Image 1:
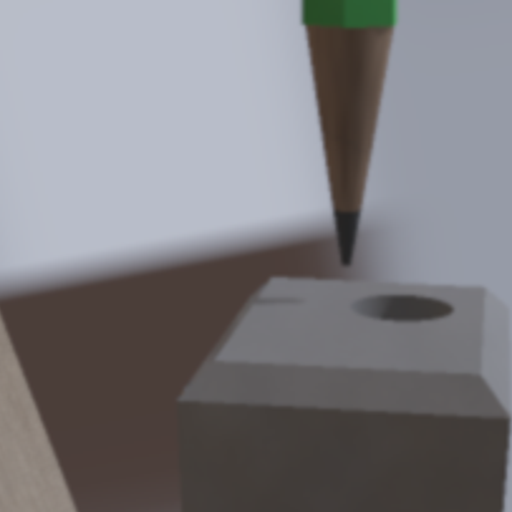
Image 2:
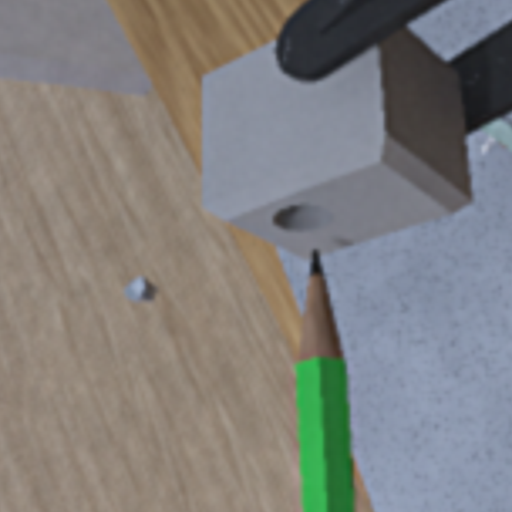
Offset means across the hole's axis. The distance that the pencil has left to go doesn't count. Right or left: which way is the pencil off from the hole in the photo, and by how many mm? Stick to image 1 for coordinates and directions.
Left, 4.6 mm

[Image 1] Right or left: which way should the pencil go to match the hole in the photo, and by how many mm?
Right, 4.6 mm

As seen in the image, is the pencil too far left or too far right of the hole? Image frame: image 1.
Too far left

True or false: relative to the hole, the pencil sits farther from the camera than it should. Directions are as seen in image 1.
True

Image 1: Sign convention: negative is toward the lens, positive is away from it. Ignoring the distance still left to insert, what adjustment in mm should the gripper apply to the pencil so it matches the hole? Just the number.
-1.9

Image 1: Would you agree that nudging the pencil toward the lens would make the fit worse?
No
